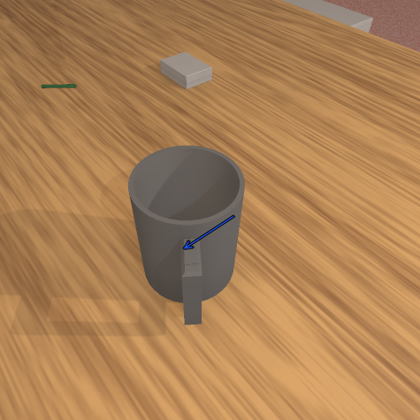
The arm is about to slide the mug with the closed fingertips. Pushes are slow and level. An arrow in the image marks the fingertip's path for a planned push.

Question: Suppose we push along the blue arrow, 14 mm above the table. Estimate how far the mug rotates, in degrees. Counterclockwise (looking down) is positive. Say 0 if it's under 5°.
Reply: 20
